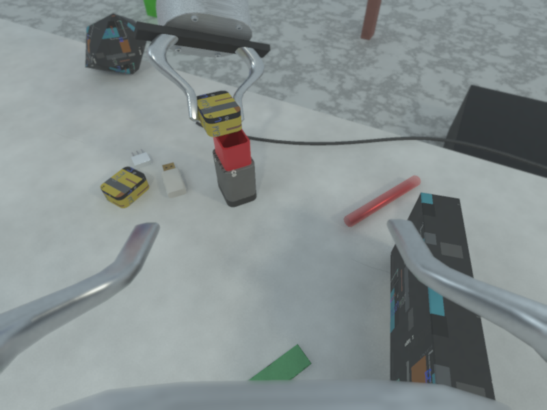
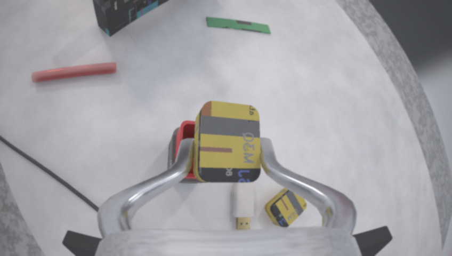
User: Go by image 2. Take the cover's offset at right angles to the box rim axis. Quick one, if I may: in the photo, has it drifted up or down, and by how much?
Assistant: Down, 1 mm
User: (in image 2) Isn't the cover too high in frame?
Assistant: No
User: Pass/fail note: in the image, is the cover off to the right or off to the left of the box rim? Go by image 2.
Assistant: Off to the right
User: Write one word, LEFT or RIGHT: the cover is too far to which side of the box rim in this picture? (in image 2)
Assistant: RIGHT
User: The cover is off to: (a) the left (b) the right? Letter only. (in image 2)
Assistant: b
